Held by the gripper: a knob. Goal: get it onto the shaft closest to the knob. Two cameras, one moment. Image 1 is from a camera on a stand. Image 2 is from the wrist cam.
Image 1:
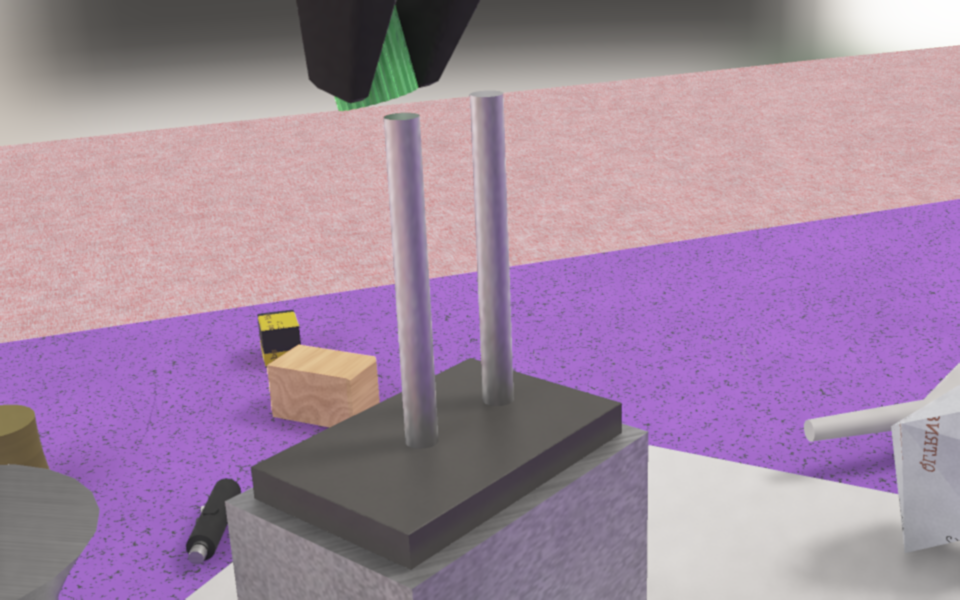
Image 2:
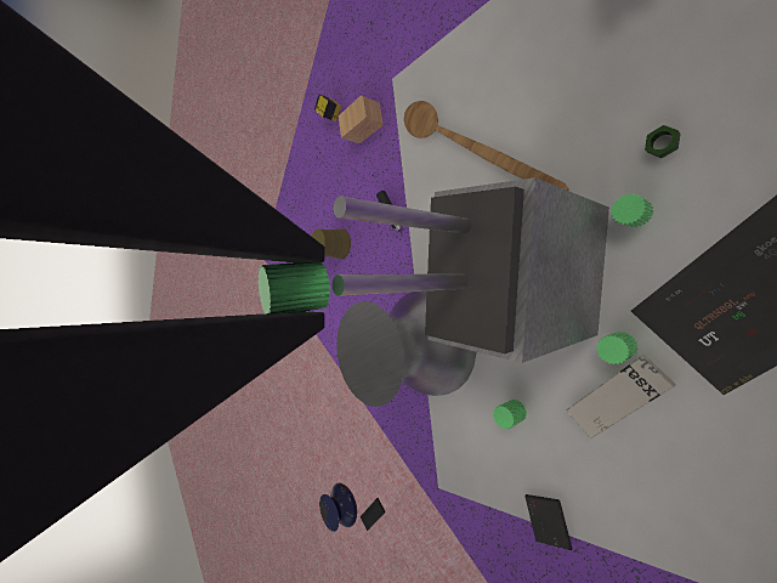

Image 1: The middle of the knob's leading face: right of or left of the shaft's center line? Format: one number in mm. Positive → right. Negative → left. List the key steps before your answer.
Leading end at (378, 99), shaft at (401, 116)
Gap along the axis ≈ 2.6 mm
Pushed straight on, it lands at (379, 113)
Its miss has a component of 22.2 px left
Scale that way ≈ 5.45 px/mm
Offset = 22.2 / 5.45 = 4.1 mm
Final answer: -4.1

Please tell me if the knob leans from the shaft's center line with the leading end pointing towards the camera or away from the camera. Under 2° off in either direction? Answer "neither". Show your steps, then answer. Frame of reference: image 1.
If it were straight, the knob would be seen about 79° from end-on
It's seen about 84° from end-on
Its tail end leans 84 - 79 = 5° away from the camera, so its leading end points towards the camera
Final answer: towards

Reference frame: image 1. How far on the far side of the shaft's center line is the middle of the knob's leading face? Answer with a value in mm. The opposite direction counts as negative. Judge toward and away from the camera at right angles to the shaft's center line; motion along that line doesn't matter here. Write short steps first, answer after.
Image 1: leading end at (378, 99), shaft at (401, 116)
Image 2: leading end at (321, 284), shaft at (337, 285)
Let g be the gap along the axis, d the offset away from image 1's camera, and s the offset to the right in image 1
s ≈ -4.1 mm
In image 1 it looks 3.3 mm out along the axis: 0.98 g + 0.2 d = 3.3
In image 2 it looks -0.3 mm across the axis (down is positive): -0.77 d - 0.64 s = -0.3
Solving: g = 2.6 mm, d = 3.8 mm
Final answer: 3.8

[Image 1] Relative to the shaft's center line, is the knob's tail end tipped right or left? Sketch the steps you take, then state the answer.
Leading end at (378, 99)
10 mm back along its center line: (362, 45)
If it were straight, that would be at (374, 44)
The difference has a component of 11.7 px left
At about 5.52 px/mm, that's 11.7 / 5.52 = 2.1 mm
Its tail end leans asin(2.1 / 10) = 12° that way, so its leading end points right
Final answer: left
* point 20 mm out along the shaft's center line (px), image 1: (394, 4)
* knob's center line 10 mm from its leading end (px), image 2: (290, 288)
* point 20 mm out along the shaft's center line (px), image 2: (278, 287)
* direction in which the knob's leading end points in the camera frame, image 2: [0.85, -0.11, 0.51]
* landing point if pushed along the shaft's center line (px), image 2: (328, 284)
